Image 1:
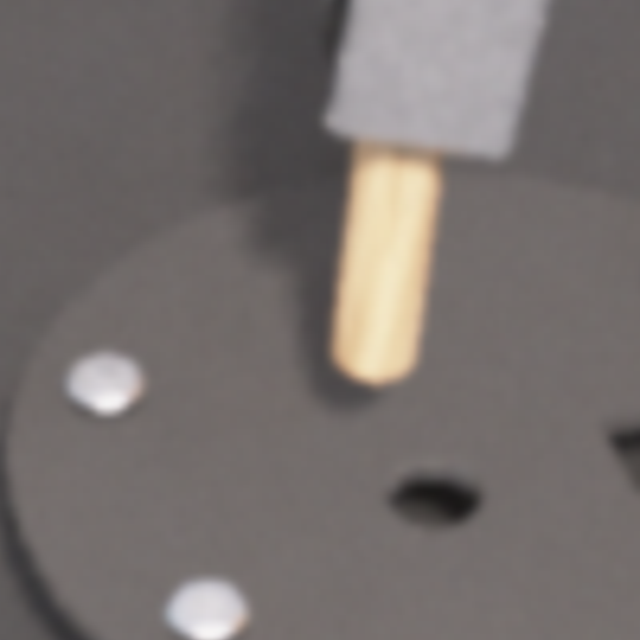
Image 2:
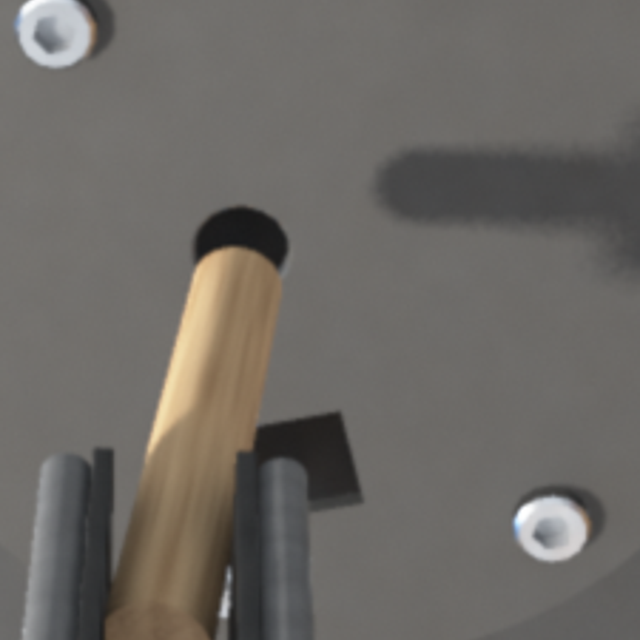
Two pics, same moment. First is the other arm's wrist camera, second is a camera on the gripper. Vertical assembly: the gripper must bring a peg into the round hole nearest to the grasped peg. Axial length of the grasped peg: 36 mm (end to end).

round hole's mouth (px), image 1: (434, 494)
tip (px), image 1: (373, 350)
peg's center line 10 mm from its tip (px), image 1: (386, 254)
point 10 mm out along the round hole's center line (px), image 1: (439, 399)
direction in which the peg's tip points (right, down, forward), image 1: [-0.10, 0.55, 0.83]
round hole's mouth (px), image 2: (242, 250)
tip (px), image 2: (237, 286)
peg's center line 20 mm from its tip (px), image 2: (197, 461)
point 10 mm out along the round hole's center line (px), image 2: (236, 315)
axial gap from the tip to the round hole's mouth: 15 mm
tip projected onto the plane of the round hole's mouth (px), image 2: (246, 191)
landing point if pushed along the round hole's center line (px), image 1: (368, 493)
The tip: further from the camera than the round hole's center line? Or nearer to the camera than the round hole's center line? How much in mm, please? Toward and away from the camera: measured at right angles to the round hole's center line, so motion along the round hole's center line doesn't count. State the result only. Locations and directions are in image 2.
5 mm nearer
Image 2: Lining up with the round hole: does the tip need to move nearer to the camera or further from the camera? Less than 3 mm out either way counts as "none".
further
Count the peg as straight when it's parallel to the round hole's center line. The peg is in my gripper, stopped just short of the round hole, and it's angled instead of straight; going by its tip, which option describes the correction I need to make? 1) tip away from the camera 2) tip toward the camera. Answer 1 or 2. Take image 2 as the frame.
1
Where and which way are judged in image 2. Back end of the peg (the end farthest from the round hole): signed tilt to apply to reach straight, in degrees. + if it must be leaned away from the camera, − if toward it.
-4°
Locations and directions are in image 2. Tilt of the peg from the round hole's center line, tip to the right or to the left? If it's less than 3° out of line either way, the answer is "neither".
right
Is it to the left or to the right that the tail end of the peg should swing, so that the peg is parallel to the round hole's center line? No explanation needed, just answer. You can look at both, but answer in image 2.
right
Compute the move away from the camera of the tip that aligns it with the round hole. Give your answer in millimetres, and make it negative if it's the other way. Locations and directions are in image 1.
0
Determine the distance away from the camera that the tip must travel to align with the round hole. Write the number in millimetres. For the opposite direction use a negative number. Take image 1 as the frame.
0
